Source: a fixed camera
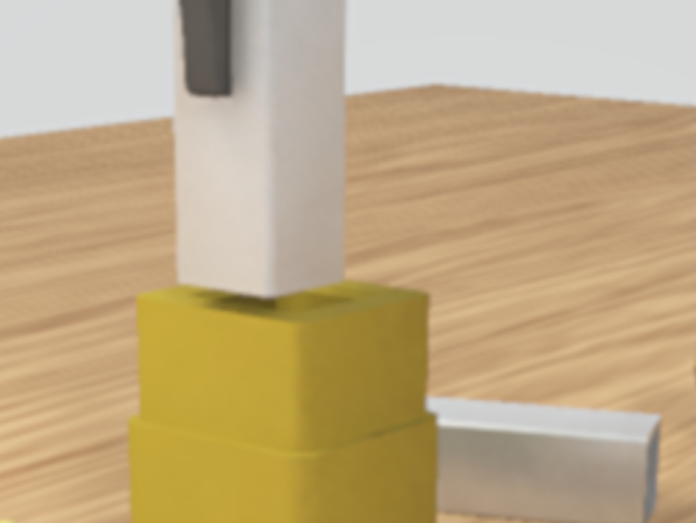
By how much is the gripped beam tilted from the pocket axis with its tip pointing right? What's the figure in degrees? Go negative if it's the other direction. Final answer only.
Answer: 0
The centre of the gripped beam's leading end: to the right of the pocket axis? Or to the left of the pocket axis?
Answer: Left
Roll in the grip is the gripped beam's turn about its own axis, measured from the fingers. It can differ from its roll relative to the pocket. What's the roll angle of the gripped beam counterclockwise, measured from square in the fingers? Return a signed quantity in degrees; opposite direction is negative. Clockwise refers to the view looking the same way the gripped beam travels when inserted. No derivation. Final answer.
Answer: -4
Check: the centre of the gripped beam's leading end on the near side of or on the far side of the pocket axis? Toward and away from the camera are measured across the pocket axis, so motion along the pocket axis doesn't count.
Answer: Near side
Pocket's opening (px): (284, 294)
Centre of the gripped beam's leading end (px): (261, 280)
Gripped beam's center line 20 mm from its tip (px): (260, 155)
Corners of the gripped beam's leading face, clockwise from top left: (173, 281), (252, 265), (348, 280), (271, 297)
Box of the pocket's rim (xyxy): [196, 278, 371, 311]
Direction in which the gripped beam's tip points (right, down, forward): [-0.02, 0.94, 0.34]
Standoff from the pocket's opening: 3.9 mm
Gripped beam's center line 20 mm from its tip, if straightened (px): (260, 155)
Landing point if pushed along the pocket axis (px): (261, 304)
